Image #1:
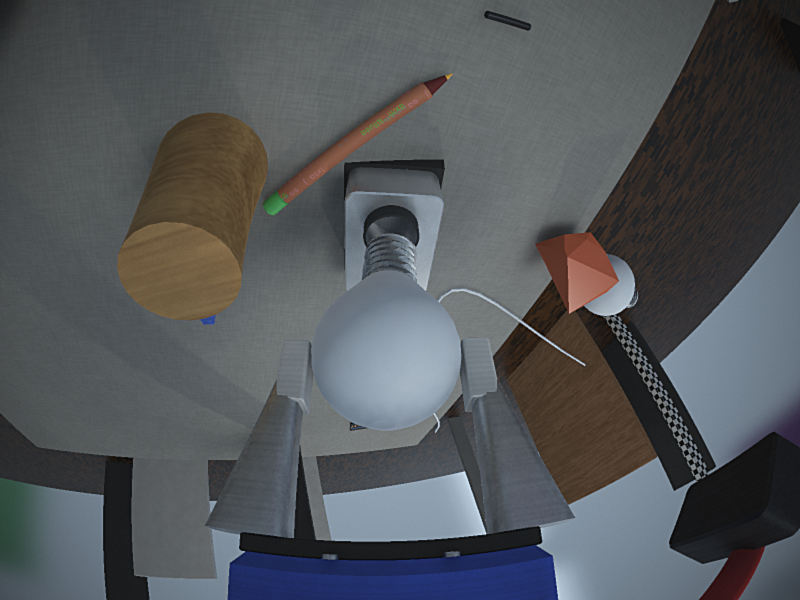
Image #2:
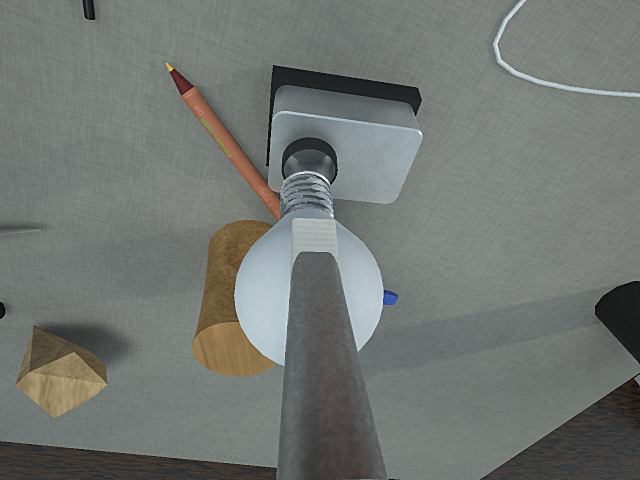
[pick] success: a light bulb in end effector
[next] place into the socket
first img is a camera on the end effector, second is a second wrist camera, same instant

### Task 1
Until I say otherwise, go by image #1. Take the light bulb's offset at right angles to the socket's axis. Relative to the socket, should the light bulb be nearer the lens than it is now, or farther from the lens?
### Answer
Farther
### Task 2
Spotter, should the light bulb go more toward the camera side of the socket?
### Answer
No
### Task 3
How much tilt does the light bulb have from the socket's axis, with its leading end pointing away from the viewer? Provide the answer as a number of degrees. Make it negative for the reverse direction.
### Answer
-1.4
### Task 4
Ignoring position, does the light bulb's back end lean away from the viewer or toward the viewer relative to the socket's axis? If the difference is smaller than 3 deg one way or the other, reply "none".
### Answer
none
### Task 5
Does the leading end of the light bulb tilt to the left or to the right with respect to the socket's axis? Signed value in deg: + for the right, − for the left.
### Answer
2.8
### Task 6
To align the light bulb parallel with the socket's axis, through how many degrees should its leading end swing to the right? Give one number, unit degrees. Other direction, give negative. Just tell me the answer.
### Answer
-2.8
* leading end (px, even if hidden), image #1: (390, 252)
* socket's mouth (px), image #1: (391, 237)
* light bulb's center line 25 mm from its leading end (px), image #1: (389, 289)
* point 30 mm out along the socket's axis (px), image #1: (392, 277)
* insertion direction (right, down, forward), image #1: [-0.04, -0.74, 0.67]
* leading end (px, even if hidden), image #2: (306, 188)
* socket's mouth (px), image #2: (309, 171)
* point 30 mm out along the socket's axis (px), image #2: (310, 210)
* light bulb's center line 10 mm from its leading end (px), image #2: (306, 203)
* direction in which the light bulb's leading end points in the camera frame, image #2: [-0.05, -0.78, 0.62]
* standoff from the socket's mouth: 14 mm
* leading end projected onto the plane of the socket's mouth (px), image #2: (306, 171)
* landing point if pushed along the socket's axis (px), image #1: (390, 234)
